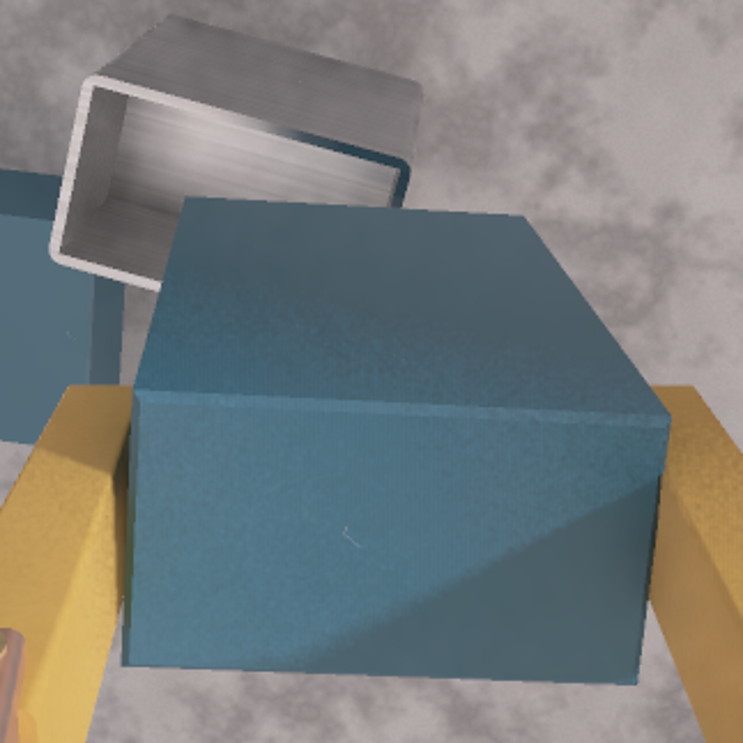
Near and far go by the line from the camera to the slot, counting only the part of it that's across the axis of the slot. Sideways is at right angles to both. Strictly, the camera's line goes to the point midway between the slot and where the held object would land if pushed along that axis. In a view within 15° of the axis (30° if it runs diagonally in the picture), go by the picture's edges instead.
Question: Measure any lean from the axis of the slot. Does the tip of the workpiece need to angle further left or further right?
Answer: Further right

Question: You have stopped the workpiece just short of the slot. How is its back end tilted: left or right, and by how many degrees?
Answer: Right, 6°

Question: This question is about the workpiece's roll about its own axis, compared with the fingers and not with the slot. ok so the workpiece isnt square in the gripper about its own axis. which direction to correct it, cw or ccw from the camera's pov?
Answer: ccw

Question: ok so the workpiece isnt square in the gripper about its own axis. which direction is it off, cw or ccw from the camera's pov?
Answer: cw

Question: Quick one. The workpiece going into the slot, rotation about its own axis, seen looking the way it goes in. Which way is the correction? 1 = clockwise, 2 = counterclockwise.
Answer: 1

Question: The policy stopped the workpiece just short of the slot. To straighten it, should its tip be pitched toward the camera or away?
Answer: Its tip should be pitched toward the camera.

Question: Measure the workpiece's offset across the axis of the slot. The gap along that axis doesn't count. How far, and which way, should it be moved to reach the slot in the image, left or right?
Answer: 25 mm left
